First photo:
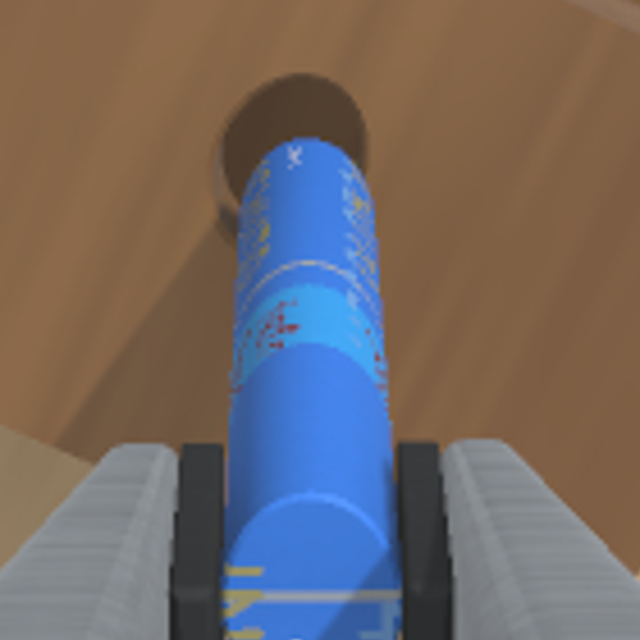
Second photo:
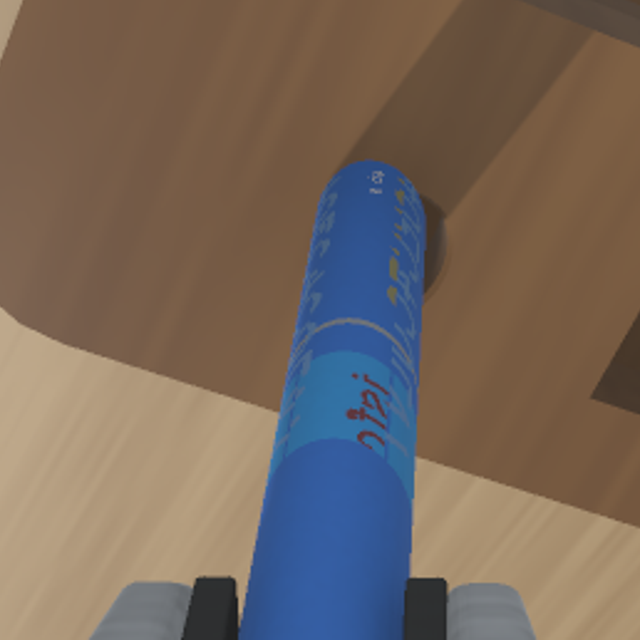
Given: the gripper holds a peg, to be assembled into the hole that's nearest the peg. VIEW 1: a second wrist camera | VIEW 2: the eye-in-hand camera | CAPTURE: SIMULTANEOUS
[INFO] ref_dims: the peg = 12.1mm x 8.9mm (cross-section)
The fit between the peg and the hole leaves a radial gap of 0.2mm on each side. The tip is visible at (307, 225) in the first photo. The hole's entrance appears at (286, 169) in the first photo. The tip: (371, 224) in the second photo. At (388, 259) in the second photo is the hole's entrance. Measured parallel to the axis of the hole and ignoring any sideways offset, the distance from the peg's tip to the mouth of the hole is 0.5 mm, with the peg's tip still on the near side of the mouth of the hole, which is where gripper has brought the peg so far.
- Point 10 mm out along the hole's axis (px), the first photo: (274, 219)
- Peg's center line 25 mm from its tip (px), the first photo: (309, 378)
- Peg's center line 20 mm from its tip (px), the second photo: (353, 376)
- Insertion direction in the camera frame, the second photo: [-0.06, -0.37, 0.93]
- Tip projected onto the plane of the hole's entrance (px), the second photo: (370, 221)
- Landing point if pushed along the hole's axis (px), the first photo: (307, 222)
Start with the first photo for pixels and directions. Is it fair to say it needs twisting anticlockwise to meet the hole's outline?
No
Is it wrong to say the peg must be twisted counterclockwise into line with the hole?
Yes
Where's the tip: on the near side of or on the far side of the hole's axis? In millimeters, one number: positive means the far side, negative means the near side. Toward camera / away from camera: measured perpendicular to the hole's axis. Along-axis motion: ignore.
3.3
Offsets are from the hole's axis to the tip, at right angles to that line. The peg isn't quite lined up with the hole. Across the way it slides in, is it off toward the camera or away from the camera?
away
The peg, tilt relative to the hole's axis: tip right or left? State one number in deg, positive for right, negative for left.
-4
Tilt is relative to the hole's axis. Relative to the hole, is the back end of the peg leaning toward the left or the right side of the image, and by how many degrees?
Toward the right side, 4 degrees
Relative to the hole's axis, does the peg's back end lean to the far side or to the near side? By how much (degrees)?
0 degrees
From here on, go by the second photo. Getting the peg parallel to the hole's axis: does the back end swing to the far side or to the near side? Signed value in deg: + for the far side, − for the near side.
1
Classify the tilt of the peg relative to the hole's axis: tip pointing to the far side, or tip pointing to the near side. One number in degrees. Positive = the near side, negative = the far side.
-1
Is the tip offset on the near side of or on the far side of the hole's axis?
Near side
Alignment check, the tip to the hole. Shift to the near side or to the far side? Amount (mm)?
3.7 mm to the far side
